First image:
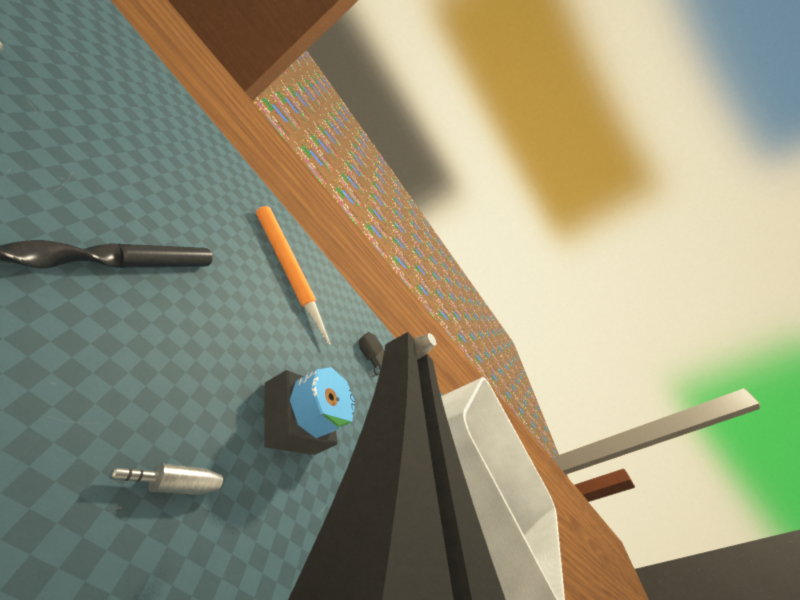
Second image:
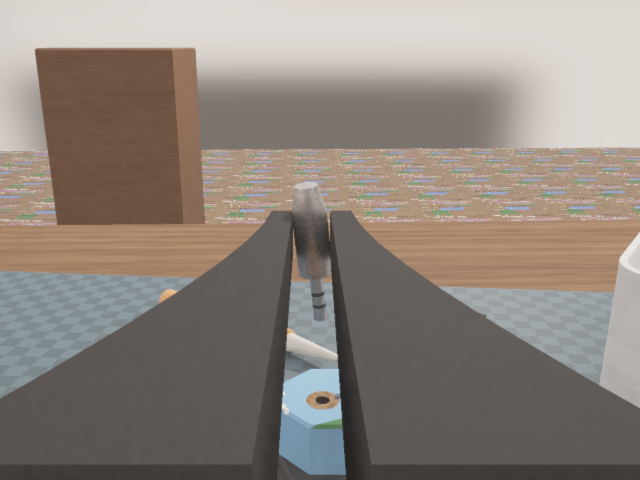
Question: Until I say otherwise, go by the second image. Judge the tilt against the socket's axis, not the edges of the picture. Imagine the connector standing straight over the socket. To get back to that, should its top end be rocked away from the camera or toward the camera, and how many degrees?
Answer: Away from the camera, 4.2 degrees.
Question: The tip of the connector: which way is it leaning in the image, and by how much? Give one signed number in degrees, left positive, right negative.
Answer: -5.7°
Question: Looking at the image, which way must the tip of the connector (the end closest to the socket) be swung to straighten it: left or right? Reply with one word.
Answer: left
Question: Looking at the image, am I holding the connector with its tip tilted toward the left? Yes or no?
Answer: No
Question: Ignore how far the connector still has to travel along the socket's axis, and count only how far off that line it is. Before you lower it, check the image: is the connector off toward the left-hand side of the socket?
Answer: Yes
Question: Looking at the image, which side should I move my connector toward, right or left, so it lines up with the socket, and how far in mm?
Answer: Right, 0.6 mm
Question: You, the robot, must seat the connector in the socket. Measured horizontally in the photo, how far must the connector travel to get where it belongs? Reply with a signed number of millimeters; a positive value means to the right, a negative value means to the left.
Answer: +0.6 mm
